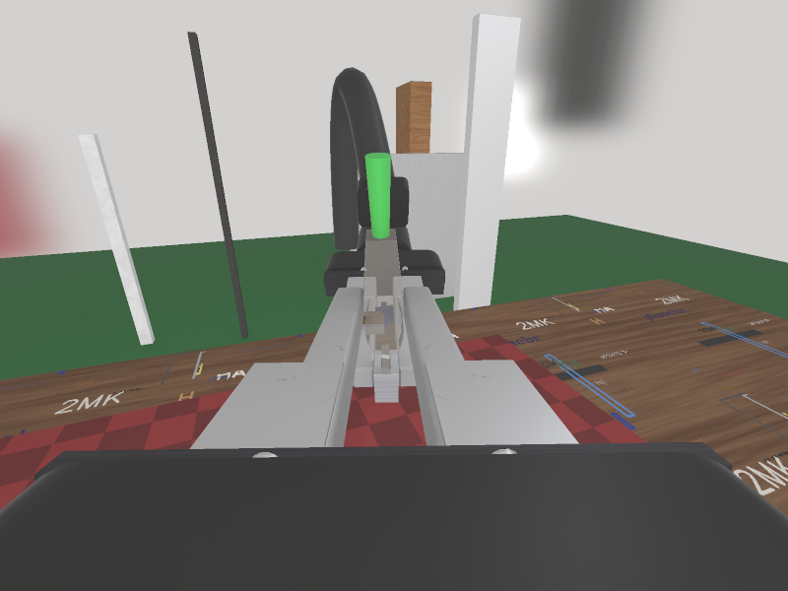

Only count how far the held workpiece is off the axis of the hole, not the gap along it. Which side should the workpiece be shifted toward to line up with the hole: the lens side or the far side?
the far side

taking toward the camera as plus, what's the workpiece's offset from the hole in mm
+5.5 mm

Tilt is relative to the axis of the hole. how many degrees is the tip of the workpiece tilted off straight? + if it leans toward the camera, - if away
+5°

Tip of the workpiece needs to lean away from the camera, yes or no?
Yes

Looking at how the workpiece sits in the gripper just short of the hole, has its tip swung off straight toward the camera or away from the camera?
Its tip has swung 5° toward the camera.
